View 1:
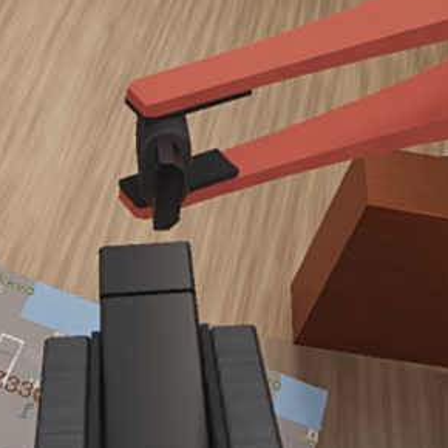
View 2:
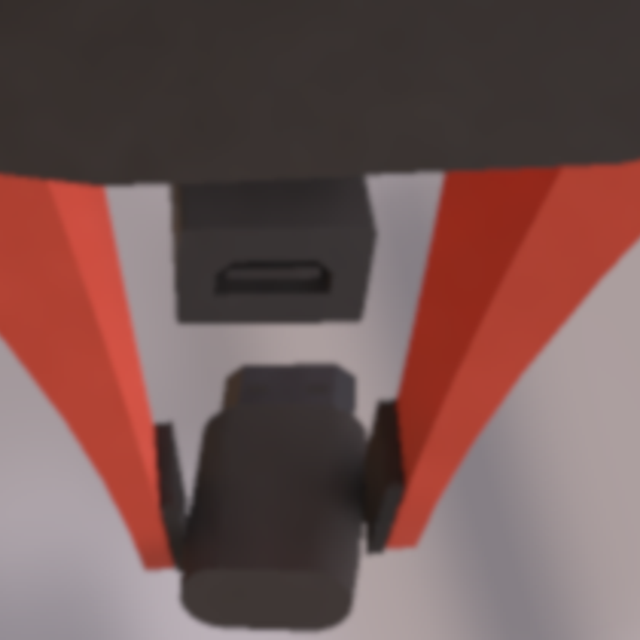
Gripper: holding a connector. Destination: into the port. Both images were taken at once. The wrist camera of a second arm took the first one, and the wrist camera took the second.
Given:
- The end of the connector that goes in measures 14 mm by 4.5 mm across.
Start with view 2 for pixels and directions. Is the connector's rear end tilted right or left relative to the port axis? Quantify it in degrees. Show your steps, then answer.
Tip at (290, 378)
30 mm back along its center line: (266, 585)
If it were straight, that would be at (317, 585)
The difference has a component of 50.2 px left
At about 10.72 px/mm, that's 50.2 / 10.72 = 4.7 mm
Its rear end leans asin(4.7 / 30) = 9° that way, so its tip points right
=> left, 9°
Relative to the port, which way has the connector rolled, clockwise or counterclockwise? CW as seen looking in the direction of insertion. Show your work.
Across its tip, its midline runs from (225, 378) to (357, 378)
Matched to the port, that would run from (225, 372) to (356, 384)
So it's rolled about 7° counterclockwise
=> counterclockwise
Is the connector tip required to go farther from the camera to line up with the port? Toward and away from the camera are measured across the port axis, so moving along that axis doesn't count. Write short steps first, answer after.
View 2: tip at (290, 378), port at (273, 277)
View 1: tip at (169, 197), port at (147, 299)
Let g be the gap along the axis, d the offset away from view 2's camera, and s the offset to the right in view 2
s ≈ 0.5 mm
In view 2 it looks 10.7 mm out along the axis: 0.59 g + 0.81 d = 10.7
In view 1 it looks 4.9 mm across the axis (right is positive): -0.98 d + 0.19 s = 4.9
Solving: g = 24.9 mm, d = -4.9 mm
=> yes
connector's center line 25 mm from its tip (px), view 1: (160, 131)
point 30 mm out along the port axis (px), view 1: (139, 178)
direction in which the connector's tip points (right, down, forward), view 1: [0.05, 0.45, -0.89]
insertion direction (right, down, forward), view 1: [0.04, 0.59, -0.81]
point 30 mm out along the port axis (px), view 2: (294, 445)
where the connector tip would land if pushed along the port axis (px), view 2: (273, 243)
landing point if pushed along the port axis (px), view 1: (178, 299)
